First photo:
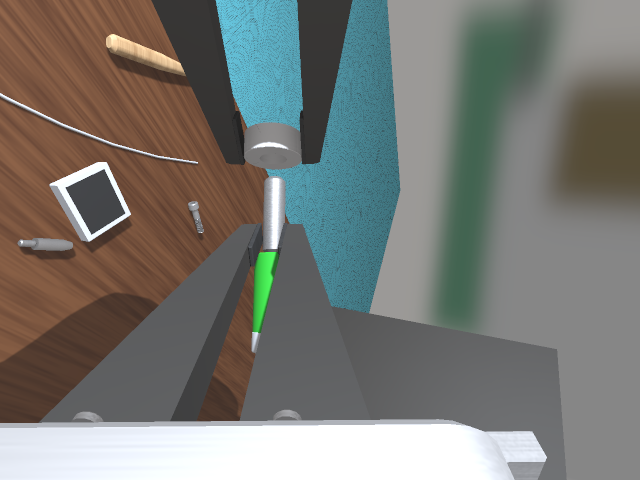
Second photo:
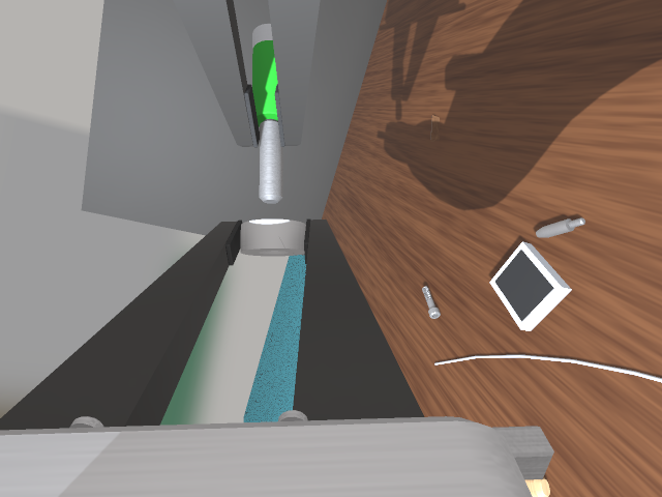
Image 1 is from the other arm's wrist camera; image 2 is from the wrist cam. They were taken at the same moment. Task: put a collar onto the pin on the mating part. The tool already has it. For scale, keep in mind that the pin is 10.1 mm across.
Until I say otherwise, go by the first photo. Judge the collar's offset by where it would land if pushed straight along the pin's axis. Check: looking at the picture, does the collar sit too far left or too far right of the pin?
Too far left

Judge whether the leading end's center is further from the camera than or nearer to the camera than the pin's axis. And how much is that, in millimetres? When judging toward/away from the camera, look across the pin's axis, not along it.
Further, 1.5 mm
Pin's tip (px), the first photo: [275, 178]
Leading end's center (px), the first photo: [273, 159]
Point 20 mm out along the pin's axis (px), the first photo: [275, 139]
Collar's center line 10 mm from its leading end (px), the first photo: [273, 139]
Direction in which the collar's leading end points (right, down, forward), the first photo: [0.01, 0.98, -0.19]
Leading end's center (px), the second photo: [274, 225]
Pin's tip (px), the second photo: [271, 201]
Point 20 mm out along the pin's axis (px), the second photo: [270, 247]
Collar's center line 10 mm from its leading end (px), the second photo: [274, 248]
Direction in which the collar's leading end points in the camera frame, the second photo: [-0.02, -0.99, 0.15]
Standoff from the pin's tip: 10.3 mm
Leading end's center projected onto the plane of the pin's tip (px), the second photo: [274, 202]
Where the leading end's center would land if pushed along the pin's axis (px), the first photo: [272, 179]
